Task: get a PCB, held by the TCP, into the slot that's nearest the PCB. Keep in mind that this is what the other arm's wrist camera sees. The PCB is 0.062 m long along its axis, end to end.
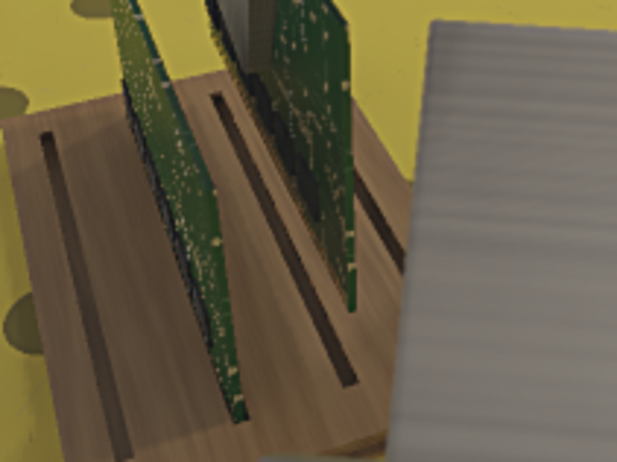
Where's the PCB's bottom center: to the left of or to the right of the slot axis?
right

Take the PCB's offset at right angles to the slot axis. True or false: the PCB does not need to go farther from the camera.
True

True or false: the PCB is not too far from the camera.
False

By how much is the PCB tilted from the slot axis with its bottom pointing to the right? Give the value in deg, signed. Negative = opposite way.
0
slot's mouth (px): [272, 216]
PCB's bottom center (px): [272, 153]
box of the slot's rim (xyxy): [209, 92, 358, 385]
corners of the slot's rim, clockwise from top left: [209, 95], [222, 92], [358, 379], [341, 385]
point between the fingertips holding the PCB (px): [260, 28]
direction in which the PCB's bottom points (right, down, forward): [0.00, 0.82, 0.58]

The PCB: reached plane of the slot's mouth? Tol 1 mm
no
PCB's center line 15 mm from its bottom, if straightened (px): [267, 97]
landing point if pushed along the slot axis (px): [277, 210]
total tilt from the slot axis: 1°
